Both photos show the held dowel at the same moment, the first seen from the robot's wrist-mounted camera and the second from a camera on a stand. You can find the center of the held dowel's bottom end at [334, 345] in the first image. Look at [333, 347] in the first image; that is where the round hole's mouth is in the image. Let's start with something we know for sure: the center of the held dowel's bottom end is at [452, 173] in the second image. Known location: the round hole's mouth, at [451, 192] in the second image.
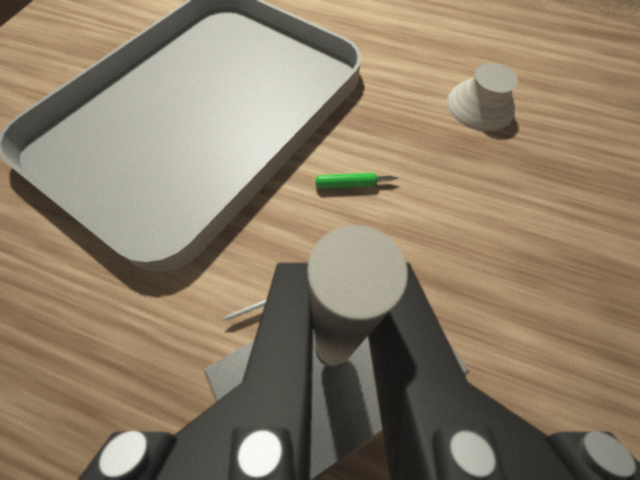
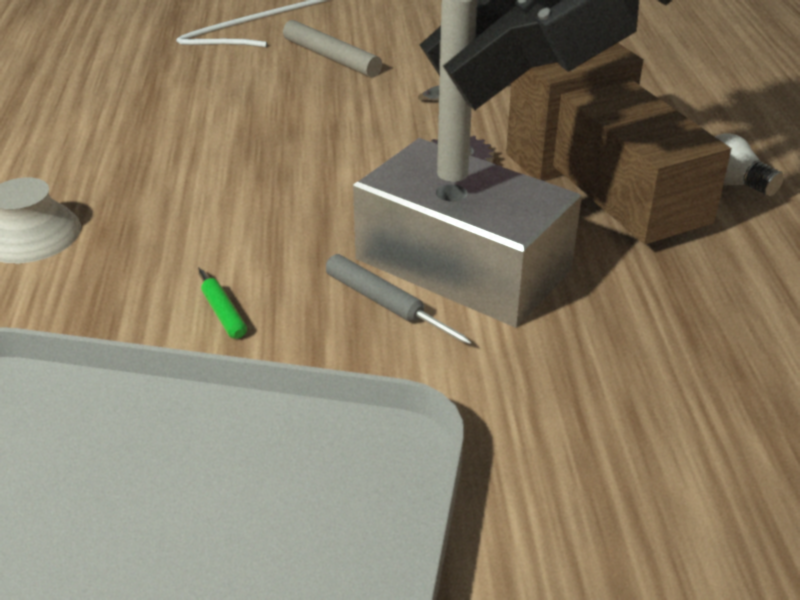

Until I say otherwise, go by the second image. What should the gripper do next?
It's lined up and straight, so guide it straight in.
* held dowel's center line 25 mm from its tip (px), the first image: [337, 333]
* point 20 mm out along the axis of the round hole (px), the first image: [335, 340]
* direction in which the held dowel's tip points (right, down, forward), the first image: [0.00, 0.42, 0.91]
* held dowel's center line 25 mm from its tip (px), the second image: [454, 121]
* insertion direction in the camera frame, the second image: [0.00, 0.78, 0.63]
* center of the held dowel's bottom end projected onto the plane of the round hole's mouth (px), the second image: [452, 192]
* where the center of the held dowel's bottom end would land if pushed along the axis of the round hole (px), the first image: [333, 348]
